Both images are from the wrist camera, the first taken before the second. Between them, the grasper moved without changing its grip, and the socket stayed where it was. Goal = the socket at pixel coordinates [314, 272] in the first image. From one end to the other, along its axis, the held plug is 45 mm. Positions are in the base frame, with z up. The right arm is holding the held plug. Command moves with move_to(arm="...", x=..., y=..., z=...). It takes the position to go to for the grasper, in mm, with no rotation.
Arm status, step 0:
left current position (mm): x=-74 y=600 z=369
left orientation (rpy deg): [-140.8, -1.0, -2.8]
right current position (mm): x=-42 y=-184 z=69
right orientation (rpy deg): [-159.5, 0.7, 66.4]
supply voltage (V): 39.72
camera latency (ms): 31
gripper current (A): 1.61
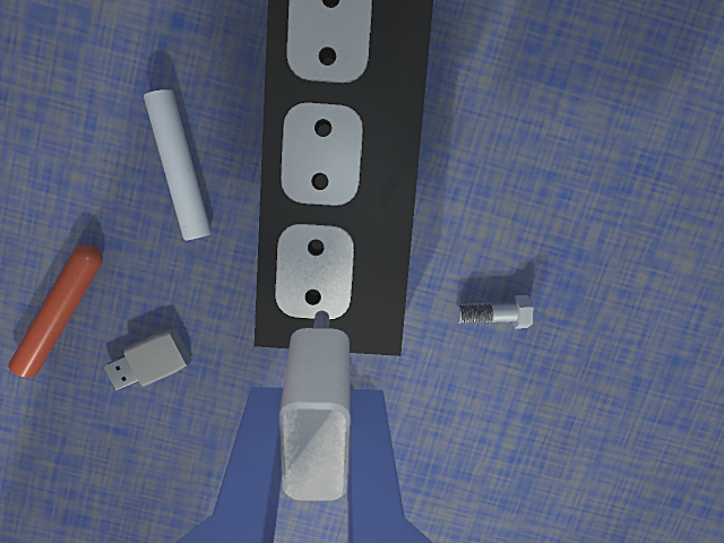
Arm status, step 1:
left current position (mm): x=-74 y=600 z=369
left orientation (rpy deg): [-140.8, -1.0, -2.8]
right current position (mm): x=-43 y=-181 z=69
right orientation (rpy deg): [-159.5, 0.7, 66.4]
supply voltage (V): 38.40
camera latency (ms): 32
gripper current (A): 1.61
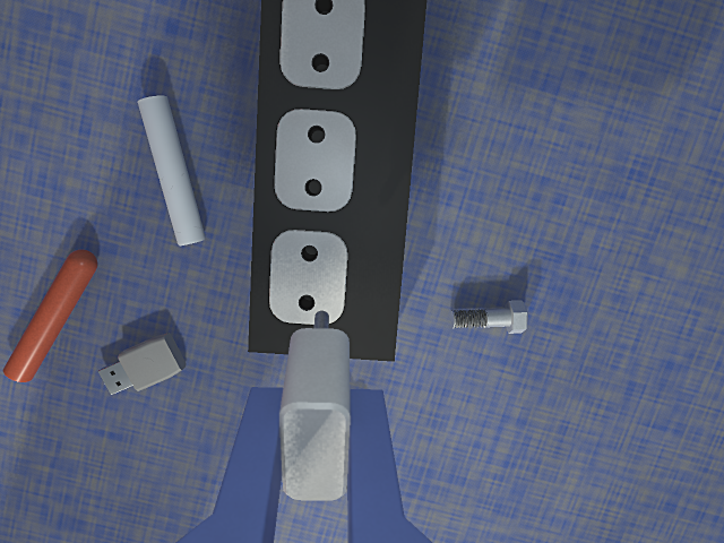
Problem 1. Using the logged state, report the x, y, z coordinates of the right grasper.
x=-43 y=-181 z=69
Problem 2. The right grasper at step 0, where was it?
x=-42 y=-184 z=69
